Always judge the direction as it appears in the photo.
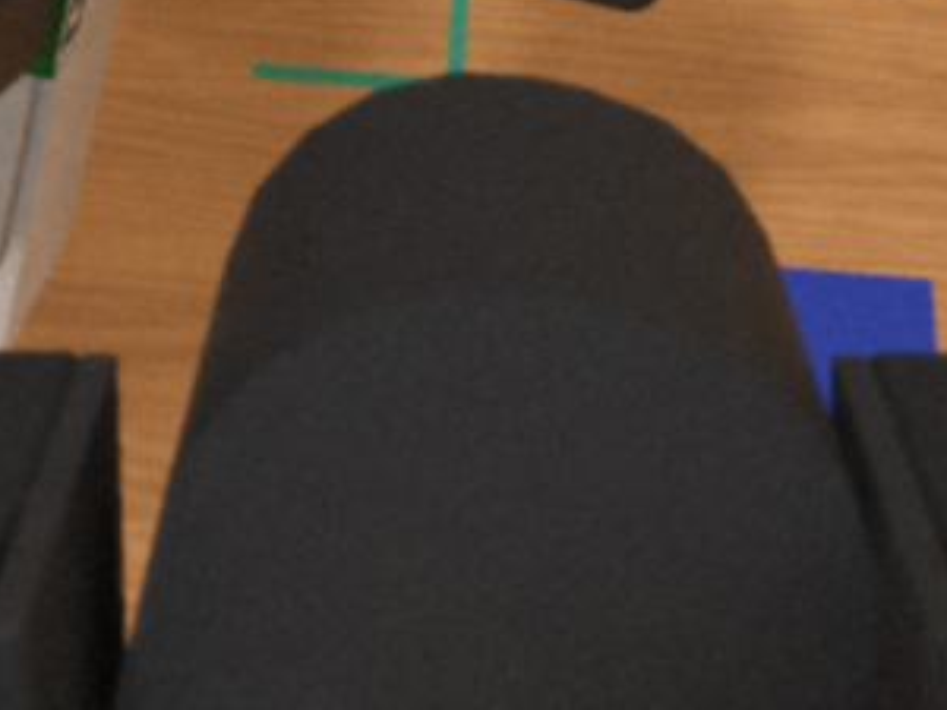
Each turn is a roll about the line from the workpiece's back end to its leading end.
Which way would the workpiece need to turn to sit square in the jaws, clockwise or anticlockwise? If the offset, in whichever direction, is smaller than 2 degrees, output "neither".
anticlockwise
